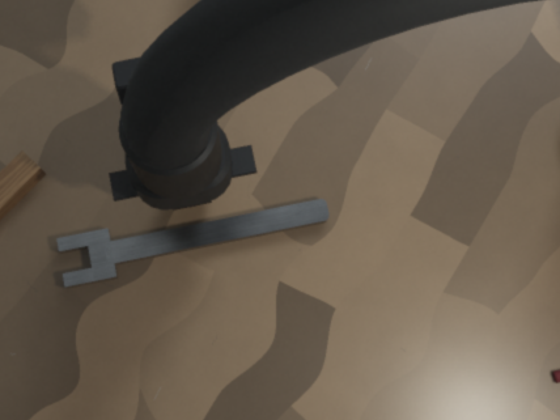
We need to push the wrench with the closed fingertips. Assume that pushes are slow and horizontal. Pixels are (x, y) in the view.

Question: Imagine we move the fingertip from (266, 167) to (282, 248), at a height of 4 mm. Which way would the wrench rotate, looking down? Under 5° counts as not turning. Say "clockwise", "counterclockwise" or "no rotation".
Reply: clockwise
